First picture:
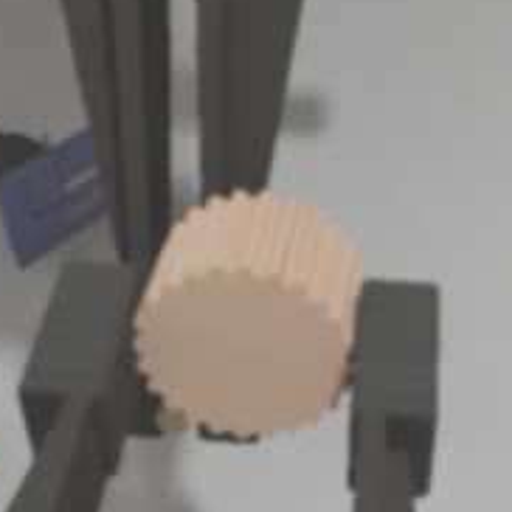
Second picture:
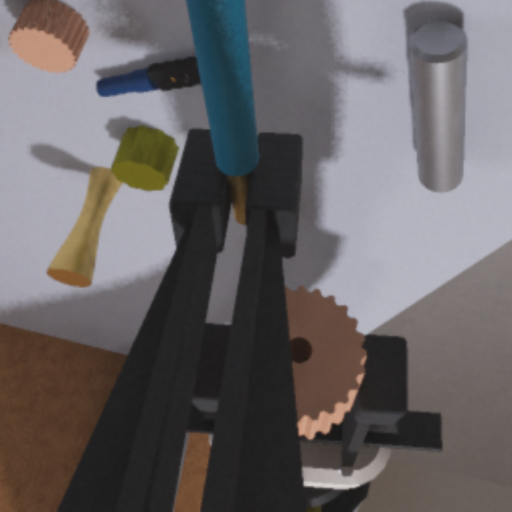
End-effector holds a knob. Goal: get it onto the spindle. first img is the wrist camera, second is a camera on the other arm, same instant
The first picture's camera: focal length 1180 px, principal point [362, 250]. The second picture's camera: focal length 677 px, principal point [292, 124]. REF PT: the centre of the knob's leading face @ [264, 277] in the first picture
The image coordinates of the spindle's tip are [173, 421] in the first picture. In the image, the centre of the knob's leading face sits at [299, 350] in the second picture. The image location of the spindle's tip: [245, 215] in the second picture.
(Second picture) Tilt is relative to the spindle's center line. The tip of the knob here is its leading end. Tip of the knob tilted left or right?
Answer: Right
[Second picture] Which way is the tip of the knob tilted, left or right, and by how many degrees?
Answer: Right, 2 degrees
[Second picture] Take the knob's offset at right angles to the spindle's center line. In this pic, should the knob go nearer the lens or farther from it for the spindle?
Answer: Farther
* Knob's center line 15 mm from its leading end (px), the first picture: [245, 348]
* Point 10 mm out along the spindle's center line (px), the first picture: [160, 469]
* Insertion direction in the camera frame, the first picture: [0.06, -0.58, 0.81]
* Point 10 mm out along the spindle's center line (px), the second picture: [247, 234]
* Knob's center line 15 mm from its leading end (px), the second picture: [297, 371]
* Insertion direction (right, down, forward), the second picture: [-0.01, -0.58, -0.81]
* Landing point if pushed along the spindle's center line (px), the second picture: [299, 347]
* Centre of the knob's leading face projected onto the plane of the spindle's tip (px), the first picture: [265, 271]
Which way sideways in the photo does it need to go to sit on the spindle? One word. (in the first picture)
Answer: left
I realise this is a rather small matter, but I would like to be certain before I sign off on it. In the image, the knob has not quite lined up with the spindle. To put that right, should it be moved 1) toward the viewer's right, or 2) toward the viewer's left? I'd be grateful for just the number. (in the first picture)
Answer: 2
